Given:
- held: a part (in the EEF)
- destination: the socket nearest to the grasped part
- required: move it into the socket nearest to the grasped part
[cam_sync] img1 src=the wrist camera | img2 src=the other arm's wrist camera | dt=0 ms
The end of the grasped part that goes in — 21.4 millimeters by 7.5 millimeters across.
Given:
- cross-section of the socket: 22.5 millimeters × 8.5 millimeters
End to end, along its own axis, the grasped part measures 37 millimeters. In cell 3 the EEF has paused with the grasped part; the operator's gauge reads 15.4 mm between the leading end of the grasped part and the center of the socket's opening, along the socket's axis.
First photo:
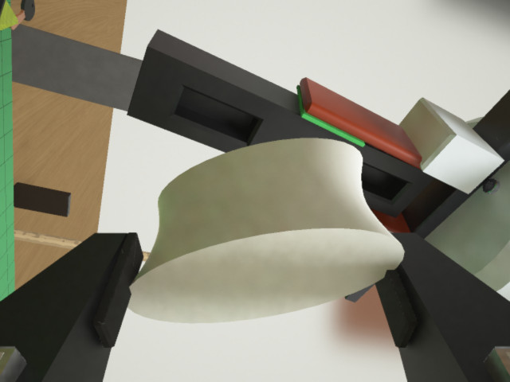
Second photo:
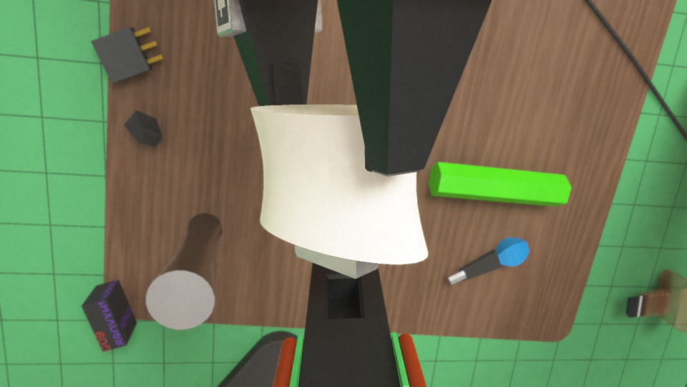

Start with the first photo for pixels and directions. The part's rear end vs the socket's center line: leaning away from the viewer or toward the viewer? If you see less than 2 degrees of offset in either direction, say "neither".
neither

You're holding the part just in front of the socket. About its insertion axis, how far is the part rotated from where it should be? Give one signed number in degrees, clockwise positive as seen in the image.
-44°

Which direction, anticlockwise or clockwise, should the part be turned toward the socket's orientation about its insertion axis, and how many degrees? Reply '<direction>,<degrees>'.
clockwise,44

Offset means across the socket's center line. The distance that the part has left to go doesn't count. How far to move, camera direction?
6.6 mm toward the camera.

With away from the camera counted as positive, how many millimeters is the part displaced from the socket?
6.6 mm

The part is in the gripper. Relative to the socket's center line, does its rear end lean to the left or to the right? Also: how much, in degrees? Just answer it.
Left, 3 degrees

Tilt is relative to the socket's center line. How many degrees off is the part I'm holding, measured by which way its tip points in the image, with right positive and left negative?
3°

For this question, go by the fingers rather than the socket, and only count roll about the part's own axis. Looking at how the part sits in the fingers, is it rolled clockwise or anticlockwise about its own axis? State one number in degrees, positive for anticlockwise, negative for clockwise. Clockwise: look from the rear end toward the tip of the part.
18

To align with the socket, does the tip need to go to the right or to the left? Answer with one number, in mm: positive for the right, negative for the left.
-10.4

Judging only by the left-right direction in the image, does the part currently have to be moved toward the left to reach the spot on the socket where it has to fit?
Yes
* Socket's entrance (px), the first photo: [216, 118]
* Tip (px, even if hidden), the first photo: [255, 168]
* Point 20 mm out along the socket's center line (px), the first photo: [213, 157]
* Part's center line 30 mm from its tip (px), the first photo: [255, 254]
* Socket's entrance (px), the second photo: [343, 294]
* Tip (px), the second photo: [335, 262]
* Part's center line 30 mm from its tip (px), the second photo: [329, 138]
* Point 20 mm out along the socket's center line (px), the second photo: [341, 226]
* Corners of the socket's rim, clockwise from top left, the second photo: [328, 276], [357, 275], [361, 315], [327, 317]
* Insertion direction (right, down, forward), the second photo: [0.03, 0.95, 0.30]
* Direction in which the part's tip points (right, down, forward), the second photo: [0.04, 0.97, 0.25]
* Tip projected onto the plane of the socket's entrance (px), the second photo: [337, 318]
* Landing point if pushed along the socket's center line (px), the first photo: [253, 138]

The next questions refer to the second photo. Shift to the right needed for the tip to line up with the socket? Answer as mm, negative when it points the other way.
1.8
